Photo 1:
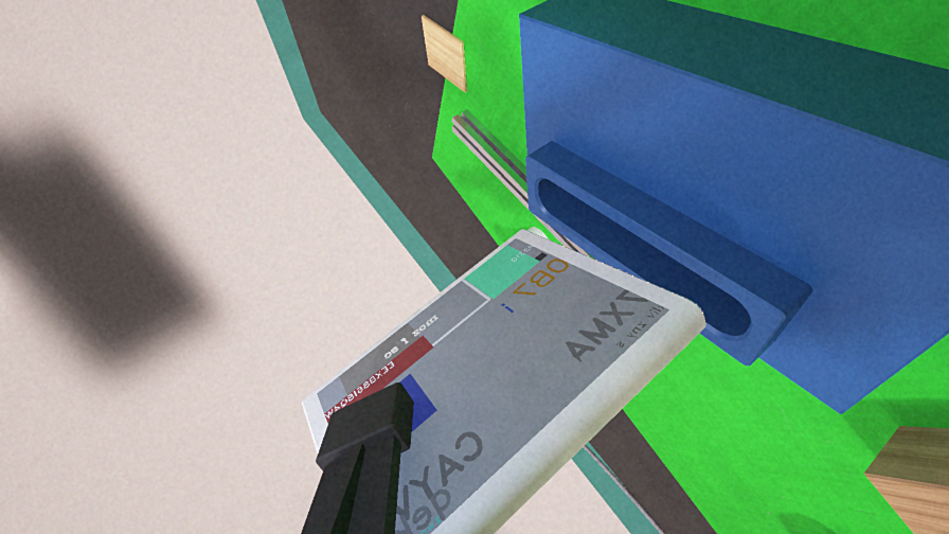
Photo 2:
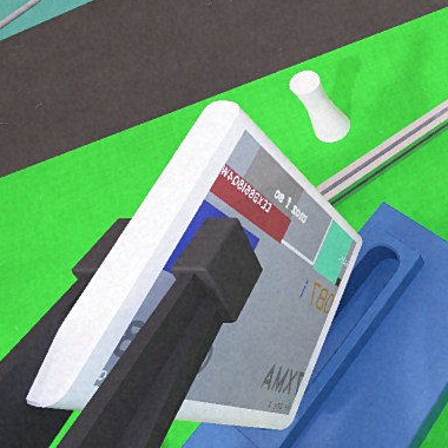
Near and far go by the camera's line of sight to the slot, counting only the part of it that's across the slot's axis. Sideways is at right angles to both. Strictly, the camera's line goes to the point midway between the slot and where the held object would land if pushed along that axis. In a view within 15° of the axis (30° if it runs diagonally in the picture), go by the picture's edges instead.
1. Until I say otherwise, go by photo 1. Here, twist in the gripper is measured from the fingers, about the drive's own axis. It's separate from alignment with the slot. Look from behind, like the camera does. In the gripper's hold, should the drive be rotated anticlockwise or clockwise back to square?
It should be rotated anticlockwise by 12 degrees.
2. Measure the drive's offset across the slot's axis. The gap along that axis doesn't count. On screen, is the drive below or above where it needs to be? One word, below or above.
above
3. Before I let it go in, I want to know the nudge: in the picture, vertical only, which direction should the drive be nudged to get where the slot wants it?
Down
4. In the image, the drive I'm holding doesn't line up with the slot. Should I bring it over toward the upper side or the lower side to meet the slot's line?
lower
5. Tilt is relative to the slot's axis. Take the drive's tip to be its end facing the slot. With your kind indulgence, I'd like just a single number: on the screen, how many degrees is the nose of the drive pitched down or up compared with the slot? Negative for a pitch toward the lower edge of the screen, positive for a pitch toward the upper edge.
+3°
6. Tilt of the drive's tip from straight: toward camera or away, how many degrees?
Toward, 5°
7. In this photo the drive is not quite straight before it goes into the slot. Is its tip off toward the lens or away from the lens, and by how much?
Toward the lens, 5°
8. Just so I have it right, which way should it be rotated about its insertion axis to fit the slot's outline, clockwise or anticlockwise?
Clockwise
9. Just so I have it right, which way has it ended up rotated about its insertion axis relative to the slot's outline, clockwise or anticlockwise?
Anticlockwise
